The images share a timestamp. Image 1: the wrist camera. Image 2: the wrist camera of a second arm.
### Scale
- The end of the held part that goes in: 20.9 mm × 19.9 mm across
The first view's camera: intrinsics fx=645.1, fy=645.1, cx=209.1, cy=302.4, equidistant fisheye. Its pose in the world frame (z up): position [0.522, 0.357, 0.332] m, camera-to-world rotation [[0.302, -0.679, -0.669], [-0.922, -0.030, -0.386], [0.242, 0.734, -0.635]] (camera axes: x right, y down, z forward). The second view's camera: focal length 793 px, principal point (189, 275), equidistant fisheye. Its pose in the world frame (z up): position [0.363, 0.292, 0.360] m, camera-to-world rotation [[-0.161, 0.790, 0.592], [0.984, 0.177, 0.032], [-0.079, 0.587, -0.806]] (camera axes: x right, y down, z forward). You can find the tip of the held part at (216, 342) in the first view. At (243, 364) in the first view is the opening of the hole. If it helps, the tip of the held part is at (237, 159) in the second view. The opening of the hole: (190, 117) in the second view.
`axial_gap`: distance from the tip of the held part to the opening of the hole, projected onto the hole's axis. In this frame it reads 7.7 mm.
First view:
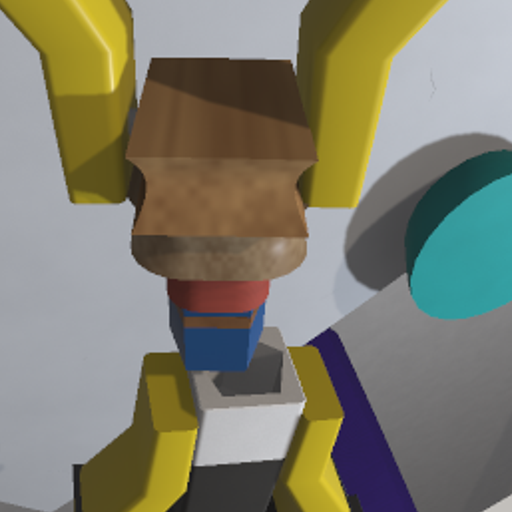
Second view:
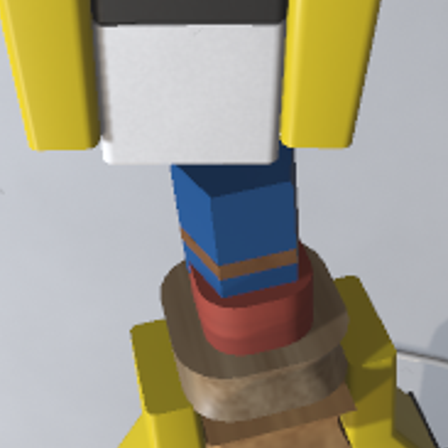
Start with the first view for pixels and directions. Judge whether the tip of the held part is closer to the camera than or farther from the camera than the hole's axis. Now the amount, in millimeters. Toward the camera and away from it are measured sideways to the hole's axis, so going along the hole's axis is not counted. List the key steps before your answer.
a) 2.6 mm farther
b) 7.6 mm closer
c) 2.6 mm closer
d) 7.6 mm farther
The first view: tip at (216, 342), hole at (243, 364)
The second view: tip at (237, 159), hole at (190, 117)
Let g be the gap along the axis, d the offset away from the first view's camera, and s the offset to the right in the first view
s ≈ -7.0 mm
In the first view it looks 3.4 mm out along the axis: 0.7 g + 0.71 d + 0.02 s = 3.4
In the second view it looks 6.6 mm out along the axis: 0.86 g - 0.48 d + 0.18 s = 6.6
Solving: g = 7.7 mm, d = -2.6 mm
Final answer: c

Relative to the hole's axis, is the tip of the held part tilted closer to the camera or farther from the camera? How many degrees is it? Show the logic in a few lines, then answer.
If it were straight, the held part would be seen about 46° from end-on
It's seen about 45° from end-on
Its tail end leans 46 - 45 = 1° closer to the camera, so its tip points farther from the camera
Final answer: 1 deg farther

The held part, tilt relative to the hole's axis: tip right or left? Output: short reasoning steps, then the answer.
Tip at (216, 342)
50 mm back along its center line: (220, 138)
If it were straight, that would be at (253, 138)
The difference has a component of 31.3 px left
At about 5.74 px/mm, that's 31.3 / 5.74 = 5.5 mm
Its tail end leans asin(5.5 / 50) = 6° that way, so its tip points right
Final answer: right

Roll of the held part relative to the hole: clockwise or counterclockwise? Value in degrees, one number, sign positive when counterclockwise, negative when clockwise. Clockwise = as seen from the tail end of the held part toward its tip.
-11

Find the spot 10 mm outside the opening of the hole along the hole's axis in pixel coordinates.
(250, 333)

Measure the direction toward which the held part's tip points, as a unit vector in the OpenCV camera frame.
[-0.01, 0.75, 0.67]

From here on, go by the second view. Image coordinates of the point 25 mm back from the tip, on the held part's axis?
(249, 275)

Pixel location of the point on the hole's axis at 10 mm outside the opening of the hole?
(190, 171)

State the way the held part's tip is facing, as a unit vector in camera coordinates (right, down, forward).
[-0.12, -0.73, -0.67]

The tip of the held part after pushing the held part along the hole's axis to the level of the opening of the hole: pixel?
(238, 117)

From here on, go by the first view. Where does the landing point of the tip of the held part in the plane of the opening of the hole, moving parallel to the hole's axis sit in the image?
(211, 366)

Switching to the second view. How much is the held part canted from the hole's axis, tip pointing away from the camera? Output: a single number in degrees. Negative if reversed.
0

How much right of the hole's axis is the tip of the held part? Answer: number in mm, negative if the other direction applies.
7.4

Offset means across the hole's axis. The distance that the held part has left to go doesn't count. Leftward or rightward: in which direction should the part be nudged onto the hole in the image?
Leftward
